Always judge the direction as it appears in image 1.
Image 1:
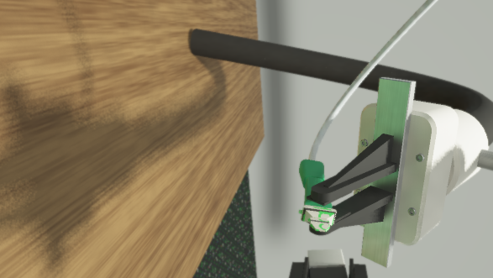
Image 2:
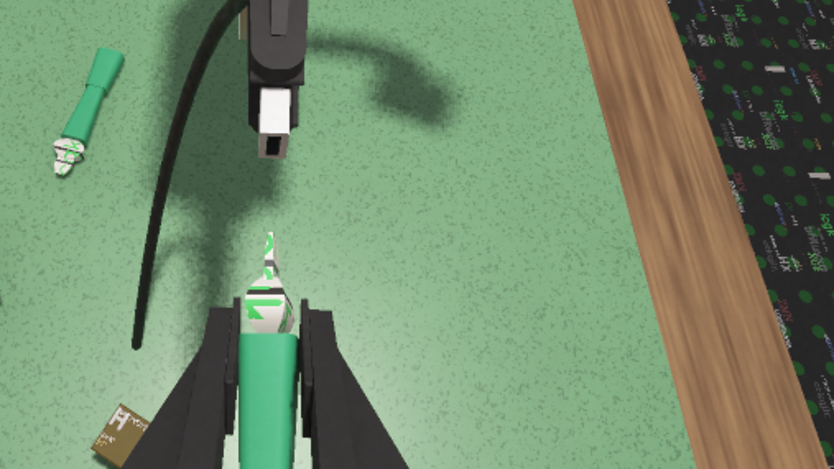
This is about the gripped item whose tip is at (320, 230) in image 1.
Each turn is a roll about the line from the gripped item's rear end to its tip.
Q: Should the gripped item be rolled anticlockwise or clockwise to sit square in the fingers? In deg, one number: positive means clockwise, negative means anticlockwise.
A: -8
